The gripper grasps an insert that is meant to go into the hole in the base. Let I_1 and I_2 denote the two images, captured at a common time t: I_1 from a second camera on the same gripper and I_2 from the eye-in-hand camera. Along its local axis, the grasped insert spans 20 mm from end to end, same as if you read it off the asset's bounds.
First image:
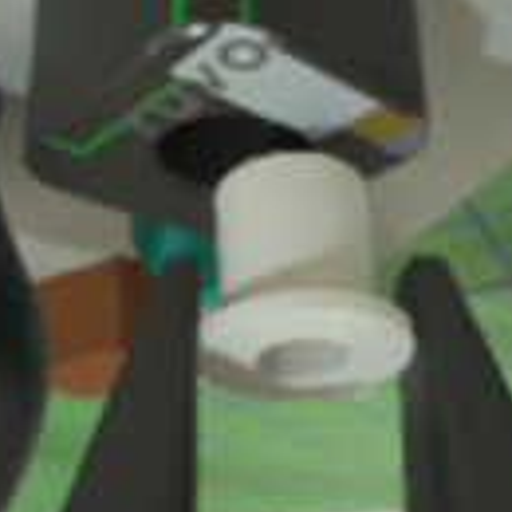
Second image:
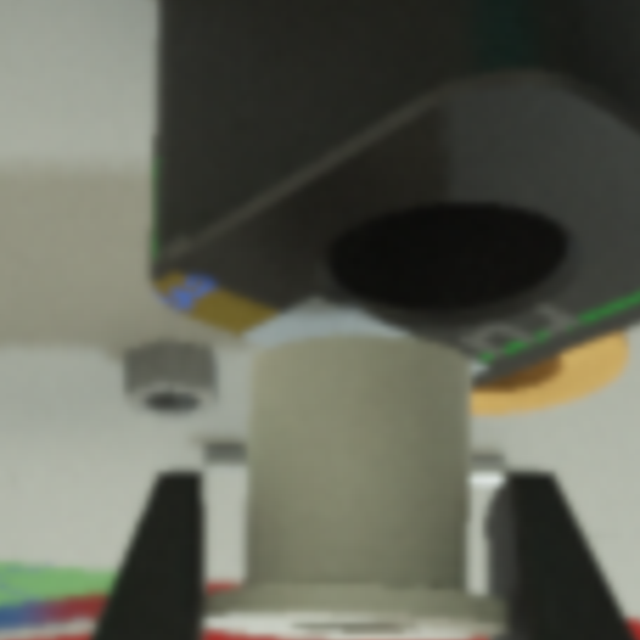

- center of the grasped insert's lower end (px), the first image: (289, 198)
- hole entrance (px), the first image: (231, 160)
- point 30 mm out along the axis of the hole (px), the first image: (235, 400)
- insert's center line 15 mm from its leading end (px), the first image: (299, 313)
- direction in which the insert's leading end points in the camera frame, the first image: [-0.03, -0.88, 0.47]
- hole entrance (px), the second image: (446, 271)
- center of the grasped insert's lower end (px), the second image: (359, 367)
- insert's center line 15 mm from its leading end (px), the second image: (355, 557)
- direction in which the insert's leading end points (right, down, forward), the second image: [0.03, -0.99, 0.15]
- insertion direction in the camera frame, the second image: [0.01, -0.96, 0.28]
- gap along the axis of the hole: 6.8 mm
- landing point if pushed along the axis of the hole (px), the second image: (358, 289)
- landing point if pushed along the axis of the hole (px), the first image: (287, 146)
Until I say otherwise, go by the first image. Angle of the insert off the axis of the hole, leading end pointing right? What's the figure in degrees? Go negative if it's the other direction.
-2
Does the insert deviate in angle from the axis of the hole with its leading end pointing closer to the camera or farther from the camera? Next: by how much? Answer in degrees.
7° farther
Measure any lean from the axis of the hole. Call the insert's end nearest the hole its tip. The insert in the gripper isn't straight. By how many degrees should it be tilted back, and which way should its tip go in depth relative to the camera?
7°, tip toward the camera
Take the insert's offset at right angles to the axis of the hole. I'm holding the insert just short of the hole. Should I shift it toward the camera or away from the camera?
I should shift it away from the camera.
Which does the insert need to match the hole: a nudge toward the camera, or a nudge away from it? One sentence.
It needs a nudge away from the camera.
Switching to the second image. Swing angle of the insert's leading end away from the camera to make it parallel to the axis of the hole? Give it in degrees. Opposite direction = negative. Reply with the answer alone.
7
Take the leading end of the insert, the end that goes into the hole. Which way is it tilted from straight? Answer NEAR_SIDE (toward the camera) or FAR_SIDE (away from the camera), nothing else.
NEAR_SIDE
